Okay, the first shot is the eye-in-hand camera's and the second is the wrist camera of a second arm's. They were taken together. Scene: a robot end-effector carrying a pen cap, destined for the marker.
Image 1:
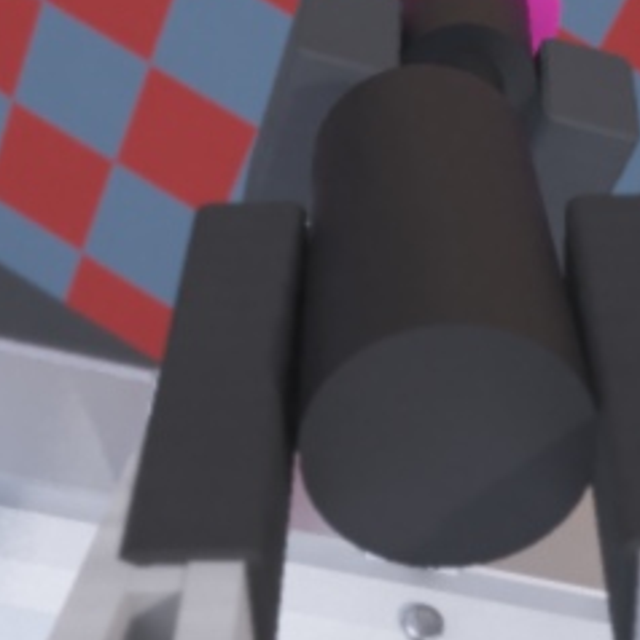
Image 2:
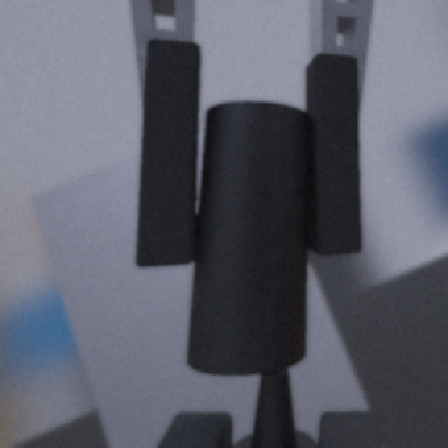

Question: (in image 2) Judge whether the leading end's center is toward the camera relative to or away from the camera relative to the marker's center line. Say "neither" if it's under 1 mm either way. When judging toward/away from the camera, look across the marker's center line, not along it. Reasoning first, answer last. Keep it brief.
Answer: Image 2: leading end at (248, 357), marker at (275, 371)
Image 1: leading end at (421, 163), marker at (470, 147)
Let g be the gap along the axis, d the offset away from image 2's camera, and s the offset to the right in image 2
s ≈ -4.2 mm
In image 2 it looks 2.1 mm out along the axis: 0.94 g + 0.33 d + 0.01 s = 2.1
In image 1 it looks 0.9 mm out along the axis: 0.49 g - 0.85 d + 0.18 s = 0.9
Solving: g = 2.5 mm, d = -0.5 mm
Answer: neither
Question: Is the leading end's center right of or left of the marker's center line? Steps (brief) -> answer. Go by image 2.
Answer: Leading end at (248, 357), marker at (275, 371)
Gap along the axis ≈ 2.5 mm
Pushed straight on, it lands at (247, 375)
Its miss has a component of 27.3 px left
Scale that way ≈ 6.53 px/mm
Offset = 27.3 / 6.53 = 4.2 mm
Answer: left
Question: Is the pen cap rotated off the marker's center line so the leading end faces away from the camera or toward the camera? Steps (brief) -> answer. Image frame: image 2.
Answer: Leading end at (248, 357)
30 mm back along its center line: (256, 167)
If it were straight, that would be at (253, 165)
The difference has a component of 1.0 px away from the camera
At about 0.6 px/mm, that's 1.0 / 0.6 = 1.7 mm
Its rear end leans asin(1.7 / 30) = 3° that way, so its leading end points toward the camera
Answer: toward
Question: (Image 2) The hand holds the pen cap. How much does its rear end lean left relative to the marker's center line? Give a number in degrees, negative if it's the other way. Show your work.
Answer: Leading end at (248, 357)
30 mm back along its center line: (256, 167)
If it were straight, that would be at (253, 165)
The difference has a component of 3.2 px right
At about 5.97 px/mm, that's 3.2 / 5.97 = 0.5 mm
Its rear end leans asin(0.5 / 30) = 1° that way, so its leading end points left
Answer: -1
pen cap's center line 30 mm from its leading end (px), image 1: (441, 366)
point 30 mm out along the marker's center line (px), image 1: (491, 362)
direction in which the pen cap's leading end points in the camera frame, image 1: [-0.07, -0.43, 0.90]
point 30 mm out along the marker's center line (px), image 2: (277, 180)
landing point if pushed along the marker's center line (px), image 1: (420, 148)
